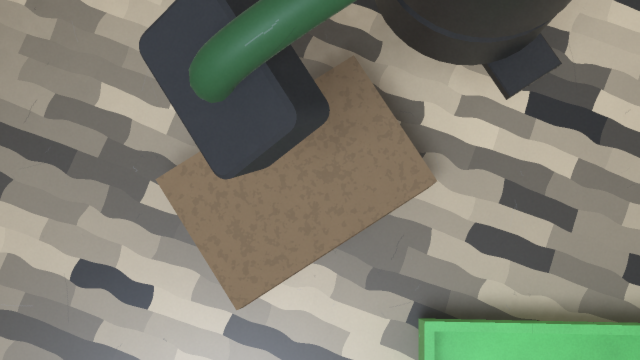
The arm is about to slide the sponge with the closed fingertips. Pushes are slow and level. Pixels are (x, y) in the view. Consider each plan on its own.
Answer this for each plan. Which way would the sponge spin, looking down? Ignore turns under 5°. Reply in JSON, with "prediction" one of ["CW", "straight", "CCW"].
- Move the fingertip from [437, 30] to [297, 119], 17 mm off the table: {"prediction": "CCW"}
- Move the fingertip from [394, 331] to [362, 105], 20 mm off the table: {"prediction": "CCW"}
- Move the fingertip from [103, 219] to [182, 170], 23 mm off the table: {"prediction": "CW"}
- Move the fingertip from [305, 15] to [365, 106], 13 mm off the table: {"prediction": "CW"}
